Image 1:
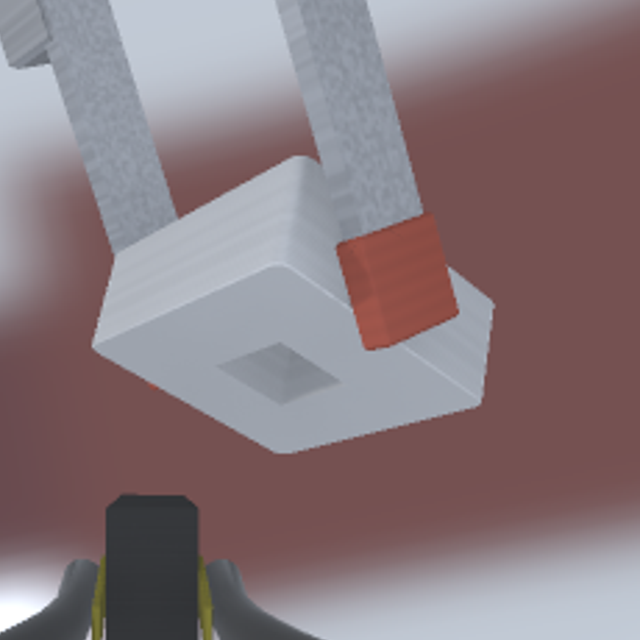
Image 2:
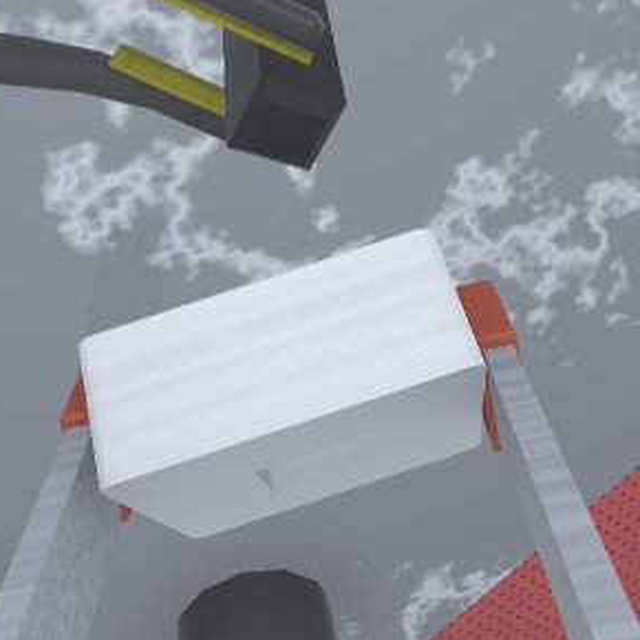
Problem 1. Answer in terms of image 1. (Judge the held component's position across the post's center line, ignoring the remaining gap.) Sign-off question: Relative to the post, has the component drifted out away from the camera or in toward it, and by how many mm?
Out away from the camera, 7.7 mm

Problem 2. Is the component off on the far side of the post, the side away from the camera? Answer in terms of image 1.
Yes

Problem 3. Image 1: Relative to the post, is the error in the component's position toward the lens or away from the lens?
Away from the lens

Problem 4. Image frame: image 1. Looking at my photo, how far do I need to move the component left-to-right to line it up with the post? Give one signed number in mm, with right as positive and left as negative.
-19.1 mm

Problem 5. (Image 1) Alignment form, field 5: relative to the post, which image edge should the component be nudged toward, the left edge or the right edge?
Left edge

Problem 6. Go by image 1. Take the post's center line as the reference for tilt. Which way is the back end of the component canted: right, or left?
It's canted right.

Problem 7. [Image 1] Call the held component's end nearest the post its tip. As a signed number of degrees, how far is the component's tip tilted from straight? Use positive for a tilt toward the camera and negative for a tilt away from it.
+19°

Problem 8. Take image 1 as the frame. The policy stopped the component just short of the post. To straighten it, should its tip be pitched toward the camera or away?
Its tip should be pitched away from the camera.

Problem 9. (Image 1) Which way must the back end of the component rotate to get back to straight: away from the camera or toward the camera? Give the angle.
Toward the camera, 19°
